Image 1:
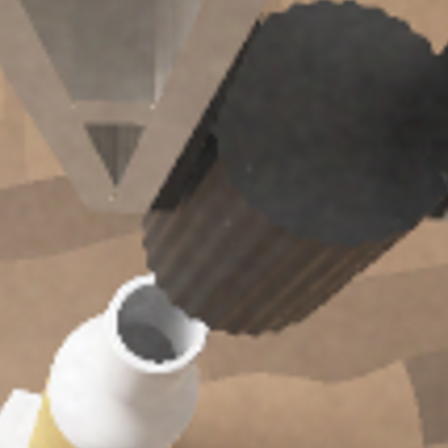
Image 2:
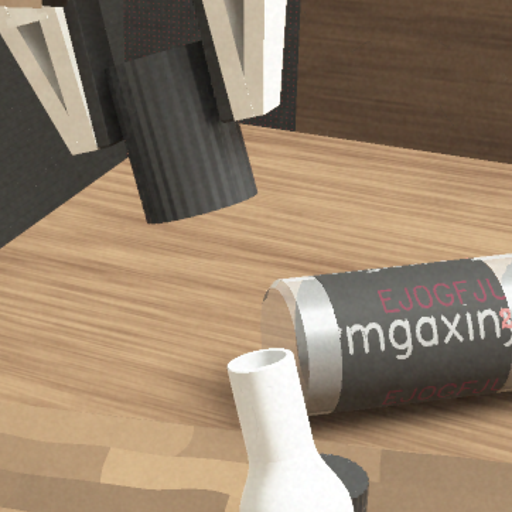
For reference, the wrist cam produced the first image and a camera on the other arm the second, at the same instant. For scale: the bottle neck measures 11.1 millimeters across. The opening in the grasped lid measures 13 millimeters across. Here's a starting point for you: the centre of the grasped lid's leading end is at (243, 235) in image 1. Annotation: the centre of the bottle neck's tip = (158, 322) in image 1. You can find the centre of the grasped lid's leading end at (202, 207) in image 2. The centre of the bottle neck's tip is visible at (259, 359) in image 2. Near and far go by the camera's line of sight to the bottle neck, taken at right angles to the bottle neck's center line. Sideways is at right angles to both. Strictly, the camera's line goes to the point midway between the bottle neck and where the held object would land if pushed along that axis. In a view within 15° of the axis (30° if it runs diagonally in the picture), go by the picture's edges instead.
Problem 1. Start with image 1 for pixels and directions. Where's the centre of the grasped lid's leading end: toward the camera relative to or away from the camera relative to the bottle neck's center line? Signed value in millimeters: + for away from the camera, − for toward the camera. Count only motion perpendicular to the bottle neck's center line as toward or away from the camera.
2
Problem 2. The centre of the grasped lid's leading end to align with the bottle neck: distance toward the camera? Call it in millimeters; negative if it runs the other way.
2
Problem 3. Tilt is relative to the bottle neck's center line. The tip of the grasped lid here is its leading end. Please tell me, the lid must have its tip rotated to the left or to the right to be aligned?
To the right.
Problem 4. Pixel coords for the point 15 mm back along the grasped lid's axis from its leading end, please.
(293, 175)
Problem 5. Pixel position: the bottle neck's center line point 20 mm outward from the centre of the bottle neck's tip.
(190, 261)
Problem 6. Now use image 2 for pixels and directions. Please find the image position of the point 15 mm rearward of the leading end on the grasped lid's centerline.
(177, 118)
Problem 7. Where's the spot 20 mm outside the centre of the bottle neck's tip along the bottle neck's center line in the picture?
(232, 243)
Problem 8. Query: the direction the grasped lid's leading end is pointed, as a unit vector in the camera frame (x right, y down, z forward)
[0.28, 0.95, 0.11]
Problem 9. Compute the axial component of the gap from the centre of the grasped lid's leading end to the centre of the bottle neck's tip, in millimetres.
27 mm
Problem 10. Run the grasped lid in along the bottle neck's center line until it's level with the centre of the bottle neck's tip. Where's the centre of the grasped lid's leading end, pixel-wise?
(238, 362)
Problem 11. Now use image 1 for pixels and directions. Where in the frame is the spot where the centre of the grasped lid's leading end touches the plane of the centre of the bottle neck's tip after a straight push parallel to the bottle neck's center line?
(190, 322)
